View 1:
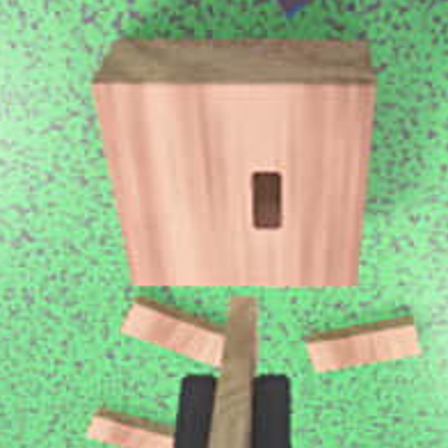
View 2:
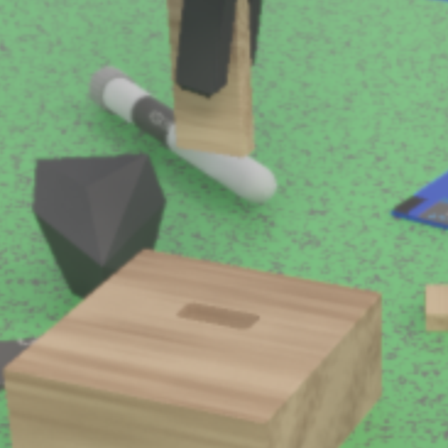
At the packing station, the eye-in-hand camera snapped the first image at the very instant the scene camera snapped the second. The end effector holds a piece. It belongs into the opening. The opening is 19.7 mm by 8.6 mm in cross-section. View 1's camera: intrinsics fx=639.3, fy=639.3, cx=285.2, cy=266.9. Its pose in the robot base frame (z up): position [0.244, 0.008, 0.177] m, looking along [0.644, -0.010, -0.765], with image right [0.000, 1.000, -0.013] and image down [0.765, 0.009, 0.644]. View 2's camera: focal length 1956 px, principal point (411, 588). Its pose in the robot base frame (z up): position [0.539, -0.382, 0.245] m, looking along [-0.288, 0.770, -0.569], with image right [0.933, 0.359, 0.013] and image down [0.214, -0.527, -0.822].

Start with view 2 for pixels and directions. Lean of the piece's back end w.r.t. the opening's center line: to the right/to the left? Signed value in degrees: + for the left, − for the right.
1
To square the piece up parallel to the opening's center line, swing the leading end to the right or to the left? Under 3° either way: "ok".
ok
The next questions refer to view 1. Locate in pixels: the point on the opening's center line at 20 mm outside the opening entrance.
(263, 246)
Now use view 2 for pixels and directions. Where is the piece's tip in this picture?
(215, 147)
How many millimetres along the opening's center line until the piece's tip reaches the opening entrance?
44.7 mm
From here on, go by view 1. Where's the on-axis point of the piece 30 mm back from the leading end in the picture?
(232, 435)
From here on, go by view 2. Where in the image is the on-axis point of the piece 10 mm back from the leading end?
(212, 105)
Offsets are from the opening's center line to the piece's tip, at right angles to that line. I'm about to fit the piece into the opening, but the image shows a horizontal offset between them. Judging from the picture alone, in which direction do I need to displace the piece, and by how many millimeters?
Left, 1.3 mm.
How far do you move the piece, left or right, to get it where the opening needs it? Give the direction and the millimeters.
1.3 mm left
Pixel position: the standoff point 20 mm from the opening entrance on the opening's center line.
(214, 239)
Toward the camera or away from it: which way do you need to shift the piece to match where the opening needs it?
Away
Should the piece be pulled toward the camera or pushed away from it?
pushed
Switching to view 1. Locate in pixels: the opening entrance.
(266, 201)
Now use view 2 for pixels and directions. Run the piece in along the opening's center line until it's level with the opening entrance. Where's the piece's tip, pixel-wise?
(223, 324)
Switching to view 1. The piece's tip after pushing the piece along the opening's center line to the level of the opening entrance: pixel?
(254, 210)
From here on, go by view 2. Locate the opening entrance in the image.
(217, 316)
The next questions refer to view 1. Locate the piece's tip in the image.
(244, 324)
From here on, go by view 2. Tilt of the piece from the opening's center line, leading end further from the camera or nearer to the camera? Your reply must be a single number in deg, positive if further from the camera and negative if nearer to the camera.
1
